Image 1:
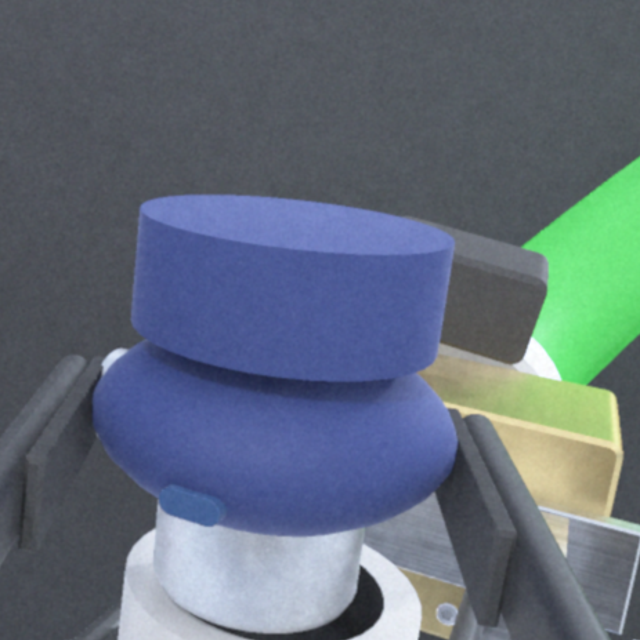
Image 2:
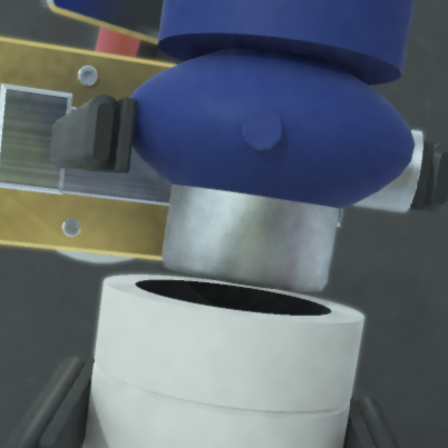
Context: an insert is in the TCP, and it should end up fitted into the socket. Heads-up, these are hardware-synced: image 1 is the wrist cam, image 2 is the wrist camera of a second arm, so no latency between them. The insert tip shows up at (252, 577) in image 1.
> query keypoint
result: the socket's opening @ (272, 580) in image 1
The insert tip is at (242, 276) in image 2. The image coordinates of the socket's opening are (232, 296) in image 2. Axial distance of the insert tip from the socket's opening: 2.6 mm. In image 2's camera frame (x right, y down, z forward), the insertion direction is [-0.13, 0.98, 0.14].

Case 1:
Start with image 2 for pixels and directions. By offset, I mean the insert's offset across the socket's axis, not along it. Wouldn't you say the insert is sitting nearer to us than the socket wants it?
No

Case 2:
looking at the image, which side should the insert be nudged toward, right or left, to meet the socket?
left

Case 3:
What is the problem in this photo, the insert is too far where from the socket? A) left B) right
B
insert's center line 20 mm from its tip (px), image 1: (270, 429)

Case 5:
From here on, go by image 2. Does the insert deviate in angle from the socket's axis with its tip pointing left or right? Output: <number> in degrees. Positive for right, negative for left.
-1
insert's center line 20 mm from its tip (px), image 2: (263, 147)
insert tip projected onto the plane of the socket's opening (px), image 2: (239, 293)
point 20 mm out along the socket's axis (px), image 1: (292, 439)
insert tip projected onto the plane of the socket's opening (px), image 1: (250, 595)
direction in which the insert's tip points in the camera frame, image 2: [-0.14, 0.98, 0.14]
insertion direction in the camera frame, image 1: [-0.11, 0.97, 0.23]
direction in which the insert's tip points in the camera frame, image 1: [-0.09, 0.97, 0.23]
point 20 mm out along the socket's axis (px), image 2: (251, 161)

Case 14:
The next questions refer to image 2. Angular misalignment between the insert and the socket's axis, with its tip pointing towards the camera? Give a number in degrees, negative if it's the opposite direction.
0

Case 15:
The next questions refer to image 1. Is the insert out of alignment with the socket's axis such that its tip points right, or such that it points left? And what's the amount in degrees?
1 degree right

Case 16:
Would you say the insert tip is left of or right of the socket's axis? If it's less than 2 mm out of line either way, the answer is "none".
left
